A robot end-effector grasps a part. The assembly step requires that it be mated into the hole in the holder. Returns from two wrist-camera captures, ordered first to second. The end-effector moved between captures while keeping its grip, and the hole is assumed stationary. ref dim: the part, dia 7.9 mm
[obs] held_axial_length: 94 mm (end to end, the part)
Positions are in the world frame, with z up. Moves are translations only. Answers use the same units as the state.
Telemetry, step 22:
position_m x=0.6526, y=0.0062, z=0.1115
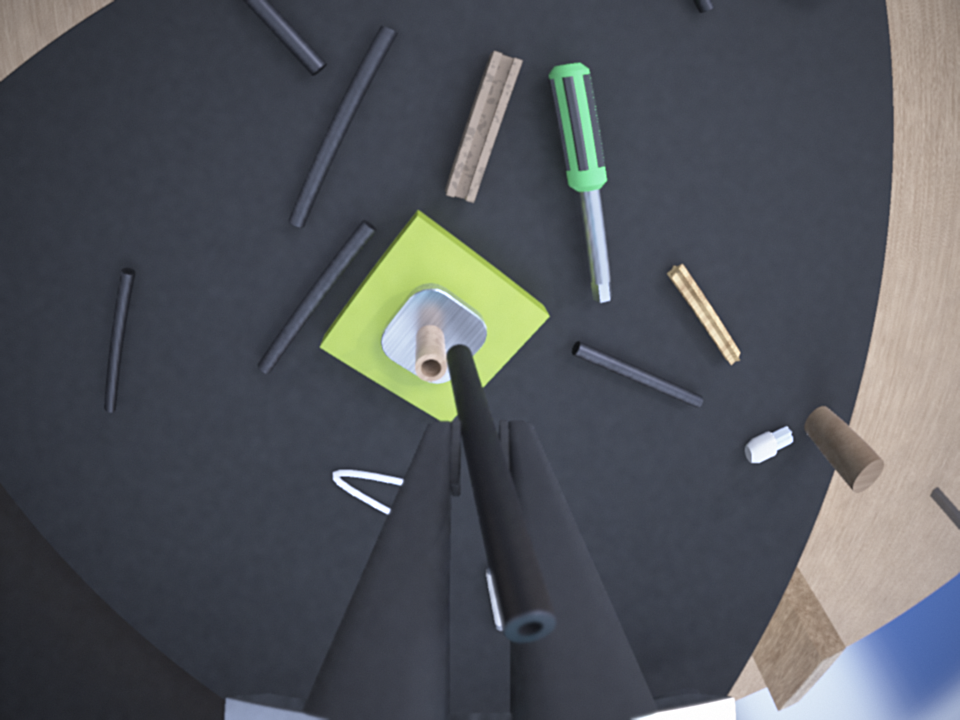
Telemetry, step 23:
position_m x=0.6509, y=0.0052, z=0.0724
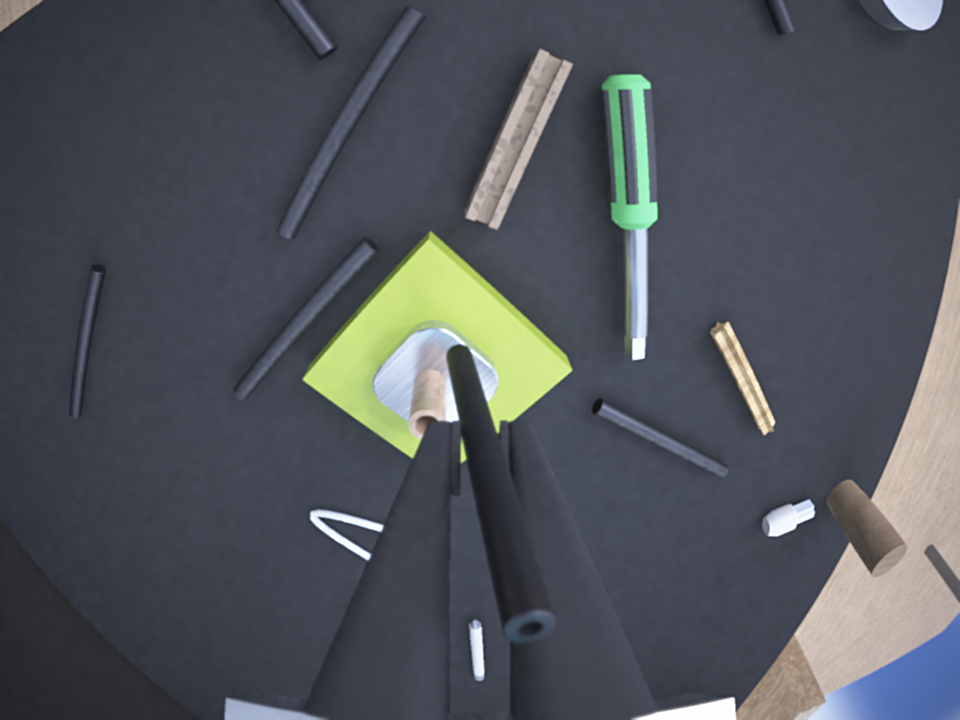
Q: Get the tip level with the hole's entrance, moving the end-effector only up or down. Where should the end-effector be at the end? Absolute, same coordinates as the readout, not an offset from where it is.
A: x=0.6509, y=0.0052, z=0.0677
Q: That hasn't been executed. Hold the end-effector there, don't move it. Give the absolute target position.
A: x=0.6509, y=0.0052, z=0.0724
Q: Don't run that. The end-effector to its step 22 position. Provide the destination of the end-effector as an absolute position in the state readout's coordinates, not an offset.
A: x=0.6526, y=0.0062, z=0.1115
